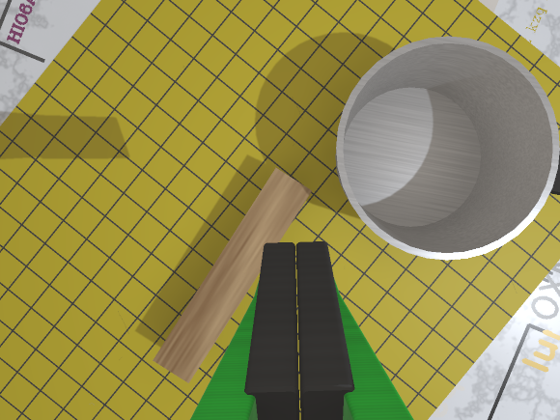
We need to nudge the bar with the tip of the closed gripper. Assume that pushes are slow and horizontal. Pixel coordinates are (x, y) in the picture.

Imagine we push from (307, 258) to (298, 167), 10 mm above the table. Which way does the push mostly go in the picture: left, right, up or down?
up

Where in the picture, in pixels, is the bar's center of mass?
(235, 270)

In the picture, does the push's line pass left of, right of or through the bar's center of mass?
Right of it

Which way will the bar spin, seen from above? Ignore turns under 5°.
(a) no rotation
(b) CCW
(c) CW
b
